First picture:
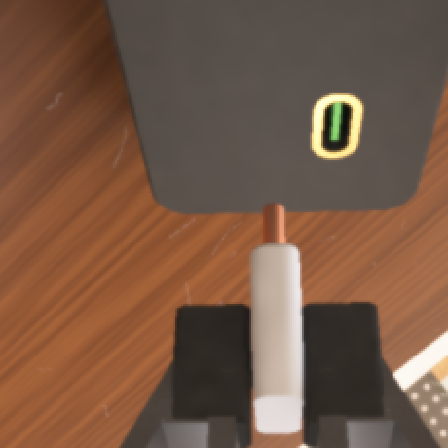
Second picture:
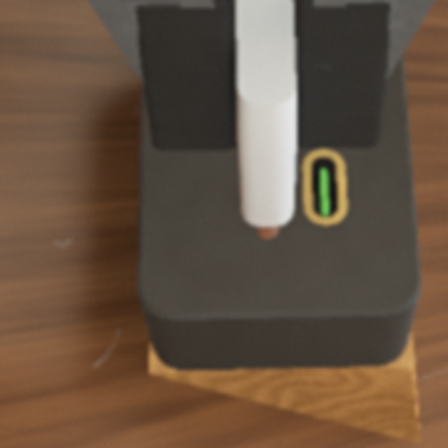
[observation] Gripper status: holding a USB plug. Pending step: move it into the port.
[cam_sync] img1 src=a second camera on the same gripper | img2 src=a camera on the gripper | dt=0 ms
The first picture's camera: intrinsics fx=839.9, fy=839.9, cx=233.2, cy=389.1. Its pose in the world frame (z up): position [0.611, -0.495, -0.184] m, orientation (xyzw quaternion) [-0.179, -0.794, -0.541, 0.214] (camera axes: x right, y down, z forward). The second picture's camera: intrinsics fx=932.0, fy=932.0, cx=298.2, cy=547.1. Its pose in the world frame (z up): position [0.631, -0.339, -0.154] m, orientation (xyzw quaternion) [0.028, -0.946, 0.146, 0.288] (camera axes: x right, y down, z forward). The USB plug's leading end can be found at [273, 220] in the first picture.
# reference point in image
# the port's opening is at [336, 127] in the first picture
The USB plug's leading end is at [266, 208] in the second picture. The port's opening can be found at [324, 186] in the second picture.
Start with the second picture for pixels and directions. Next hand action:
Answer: Shift the USB plug 6.9 mm to the right and 8.4 mm away from the viewer. Then slide it straight in.

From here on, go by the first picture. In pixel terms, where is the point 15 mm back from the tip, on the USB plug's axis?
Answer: [276, 335]

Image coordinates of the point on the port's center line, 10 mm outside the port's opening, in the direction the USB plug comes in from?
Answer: [339, 203]

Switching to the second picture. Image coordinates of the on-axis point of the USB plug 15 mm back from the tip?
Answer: [266, 114]

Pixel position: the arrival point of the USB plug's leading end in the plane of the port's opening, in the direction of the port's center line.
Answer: [267, 244]

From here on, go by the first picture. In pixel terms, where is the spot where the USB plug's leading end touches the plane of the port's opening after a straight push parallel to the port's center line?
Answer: [273, 171]
